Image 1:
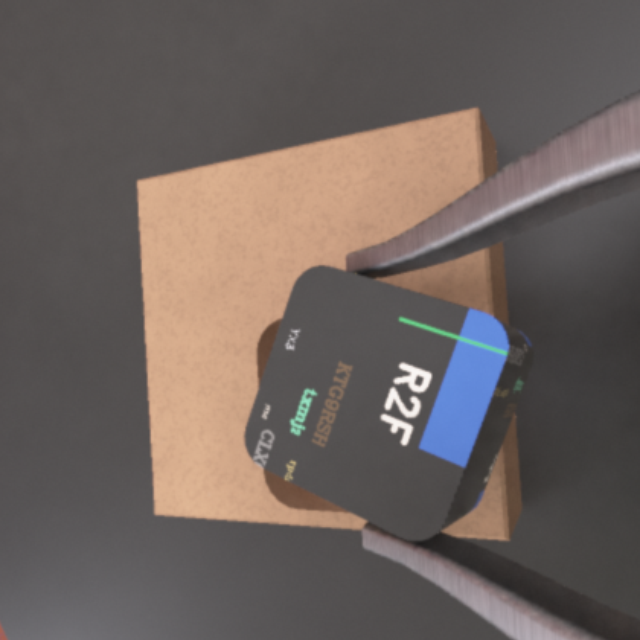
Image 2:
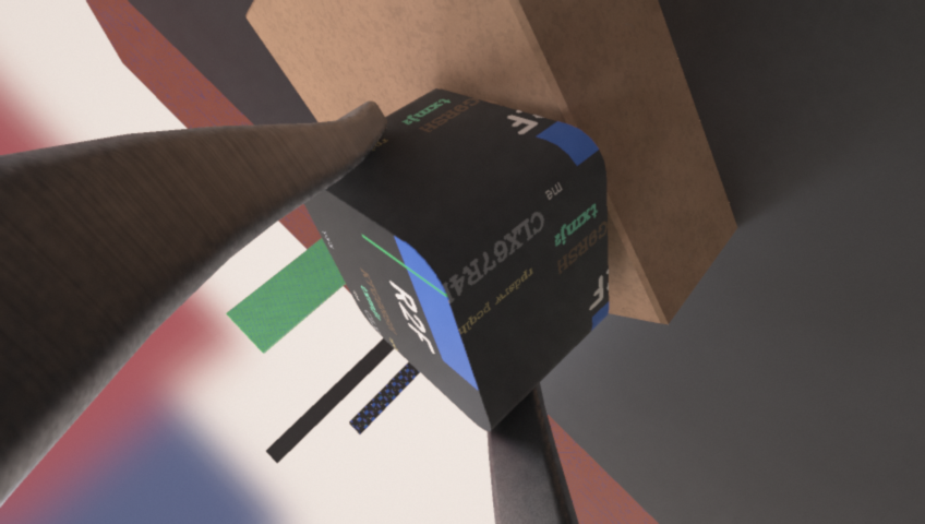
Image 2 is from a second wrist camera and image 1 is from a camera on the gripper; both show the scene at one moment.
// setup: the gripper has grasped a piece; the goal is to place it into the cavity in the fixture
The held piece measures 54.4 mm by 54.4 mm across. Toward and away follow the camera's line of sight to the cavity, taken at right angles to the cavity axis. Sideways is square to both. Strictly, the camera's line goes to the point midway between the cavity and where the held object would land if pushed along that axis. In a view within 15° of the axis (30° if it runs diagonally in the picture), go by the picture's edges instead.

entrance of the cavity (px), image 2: (490, 210)
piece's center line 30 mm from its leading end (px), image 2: (423, 276)
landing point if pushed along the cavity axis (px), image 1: (415, 394)
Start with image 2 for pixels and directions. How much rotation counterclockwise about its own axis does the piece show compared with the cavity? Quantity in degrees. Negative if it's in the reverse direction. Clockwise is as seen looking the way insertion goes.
-22
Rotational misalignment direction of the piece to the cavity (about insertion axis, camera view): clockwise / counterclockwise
clockwise
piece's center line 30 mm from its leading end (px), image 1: (376, 395)
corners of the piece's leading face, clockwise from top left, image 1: (357, 280), (543, 336), (471, 526), (300, 446)
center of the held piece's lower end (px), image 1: (410, 396)
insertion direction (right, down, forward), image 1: [0.48, 0.00, 0.88]
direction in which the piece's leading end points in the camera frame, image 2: [0.73, -0.56, 0.39]
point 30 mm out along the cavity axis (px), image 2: (417, 277)
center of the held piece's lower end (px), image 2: (515, 206)
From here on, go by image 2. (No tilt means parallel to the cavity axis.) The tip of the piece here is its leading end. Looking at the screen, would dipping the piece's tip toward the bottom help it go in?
No
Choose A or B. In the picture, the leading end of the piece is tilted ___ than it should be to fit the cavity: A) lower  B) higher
A
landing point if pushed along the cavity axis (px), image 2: (529, 193)
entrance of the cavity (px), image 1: (350, 412)
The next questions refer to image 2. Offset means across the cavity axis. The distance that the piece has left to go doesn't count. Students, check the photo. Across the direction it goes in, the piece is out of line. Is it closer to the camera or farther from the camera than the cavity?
Closer
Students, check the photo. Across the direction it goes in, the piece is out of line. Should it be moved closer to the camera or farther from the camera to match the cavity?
Farther
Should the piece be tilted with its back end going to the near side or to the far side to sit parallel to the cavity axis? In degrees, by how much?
near side, 1°
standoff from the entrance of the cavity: 0.006 m
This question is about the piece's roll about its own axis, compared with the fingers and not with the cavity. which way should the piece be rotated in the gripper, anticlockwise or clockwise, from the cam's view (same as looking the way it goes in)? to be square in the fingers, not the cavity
anticlockwise
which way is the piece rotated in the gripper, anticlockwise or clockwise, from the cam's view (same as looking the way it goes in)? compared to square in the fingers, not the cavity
clockwise
